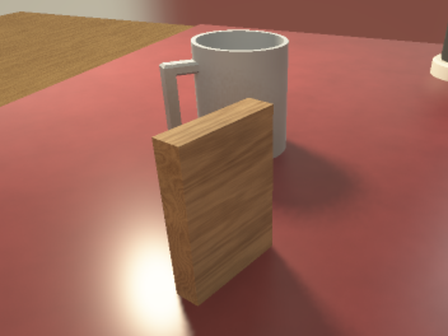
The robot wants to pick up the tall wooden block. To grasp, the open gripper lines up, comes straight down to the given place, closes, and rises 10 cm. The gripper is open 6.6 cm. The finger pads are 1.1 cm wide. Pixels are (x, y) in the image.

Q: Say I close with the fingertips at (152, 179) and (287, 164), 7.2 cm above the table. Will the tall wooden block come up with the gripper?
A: Yes
